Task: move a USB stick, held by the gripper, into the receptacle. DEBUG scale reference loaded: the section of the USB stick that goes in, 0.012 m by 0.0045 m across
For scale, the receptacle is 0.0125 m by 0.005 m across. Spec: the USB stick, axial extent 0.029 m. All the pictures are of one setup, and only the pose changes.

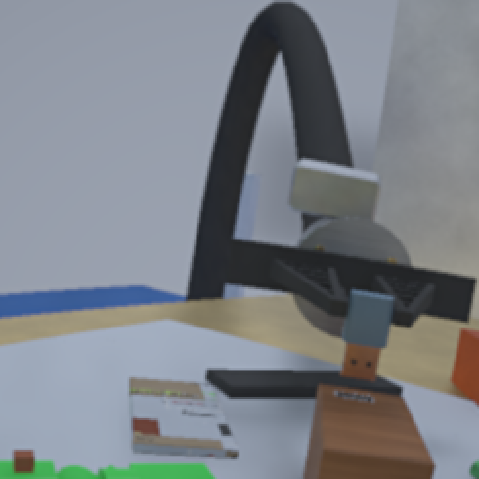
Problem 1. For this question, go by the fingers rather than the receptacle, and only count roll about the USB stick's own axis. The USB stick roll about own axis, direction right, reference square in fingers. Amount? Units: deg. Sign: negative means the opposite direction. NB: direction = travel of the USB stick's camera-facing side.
0
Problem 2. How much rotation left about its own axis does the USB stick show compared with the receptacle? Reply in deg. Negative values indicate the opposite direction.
0
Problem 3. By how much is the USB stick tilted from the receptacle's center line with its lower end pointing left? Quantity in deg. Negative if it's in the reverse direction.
0
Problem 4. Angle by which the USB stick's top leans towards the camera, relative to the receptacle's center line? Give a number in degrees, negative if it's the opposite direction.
0
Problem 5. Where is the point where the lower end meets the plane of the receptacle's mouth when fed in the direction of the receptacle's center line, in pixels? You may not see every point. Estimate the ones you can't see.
[354, 396]
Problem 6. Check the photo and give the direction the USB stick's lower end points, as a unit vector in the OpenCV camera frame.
[-0.14, 0.95, 0.29]
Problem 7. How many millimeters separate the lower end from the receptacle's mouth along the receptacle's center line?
7.0 mm

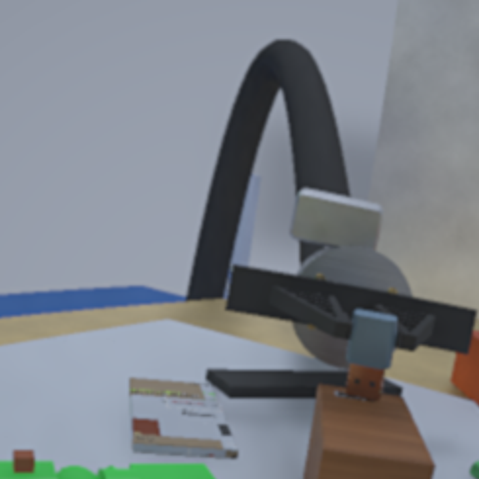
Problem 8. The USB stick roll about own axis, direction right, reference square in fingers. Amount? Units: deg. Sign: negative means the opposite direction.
-12
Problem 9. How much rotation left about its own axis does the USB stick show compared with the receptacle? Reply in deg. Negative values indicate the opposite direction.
13
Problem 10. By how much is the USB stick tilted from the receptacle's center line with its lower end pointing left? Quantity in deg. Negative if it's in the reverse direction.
-1
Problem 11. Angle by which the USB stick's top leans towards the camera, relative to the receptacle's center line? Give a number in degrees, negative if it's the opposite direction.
6
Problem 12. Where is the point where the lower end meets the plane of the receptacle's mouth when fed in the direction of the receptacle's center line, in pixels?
[362, 399]
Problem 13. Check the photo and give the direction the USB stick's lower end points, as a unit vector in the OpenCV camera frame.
[-0.10, 0.92, 0.38]
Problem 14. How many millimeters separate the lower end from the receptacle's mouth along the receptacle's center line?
1.1 mm
